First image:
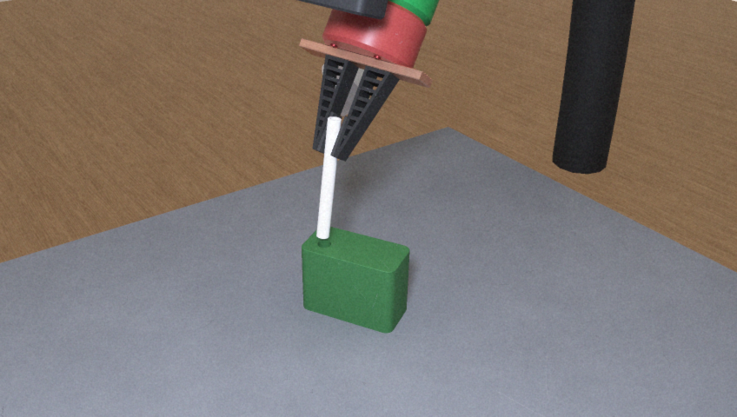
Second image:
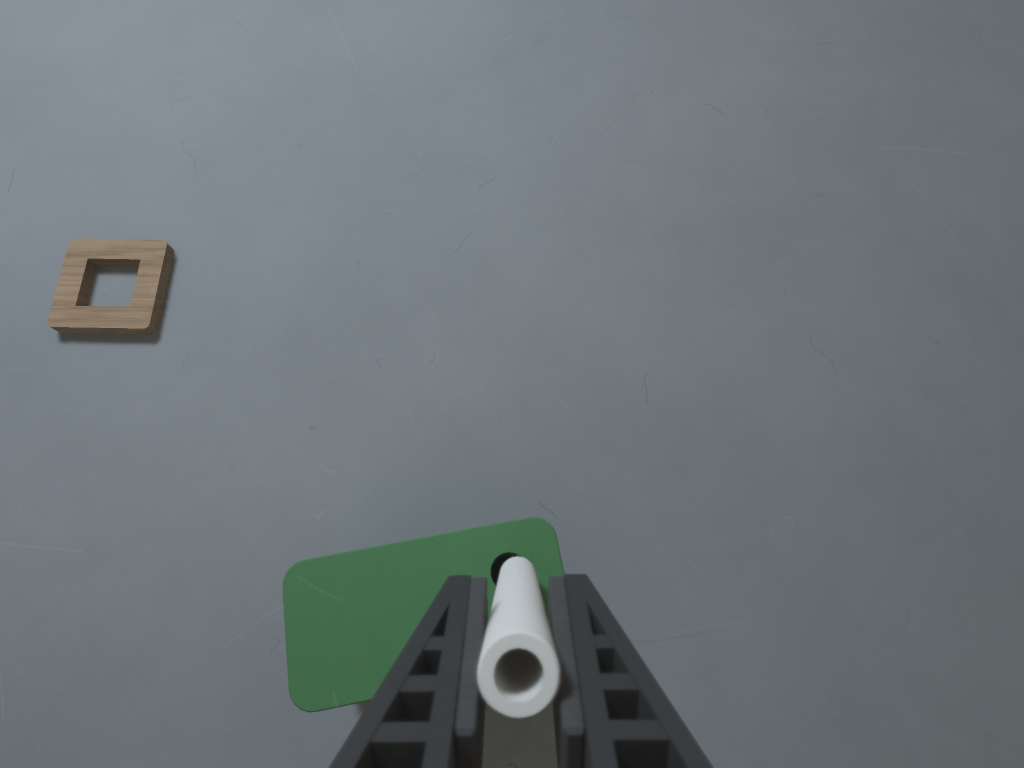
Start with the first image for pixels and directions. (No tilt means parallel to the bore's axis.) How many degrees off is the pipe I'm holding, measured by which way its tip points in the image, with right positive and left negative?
-6°

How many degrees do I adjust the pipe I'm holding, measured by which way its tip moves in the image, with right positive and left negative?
6°

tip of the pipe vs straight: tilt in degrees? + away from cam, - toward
-5°

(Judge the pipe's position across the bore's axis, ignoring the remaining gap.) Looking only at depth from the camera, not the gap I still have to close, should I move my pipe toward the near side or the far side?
Toward the near side.

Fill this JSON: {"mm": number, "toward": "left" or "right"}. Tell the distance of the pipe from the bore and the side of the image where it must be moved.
{"mm": 1.0, "toward": "right"}

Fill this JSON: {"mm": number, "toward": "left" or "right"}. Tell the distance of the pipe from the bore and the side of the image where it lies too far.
{"mm": 1.0, "toward": "left"}

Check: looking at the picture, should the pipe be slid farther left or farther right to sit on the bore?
Farther right
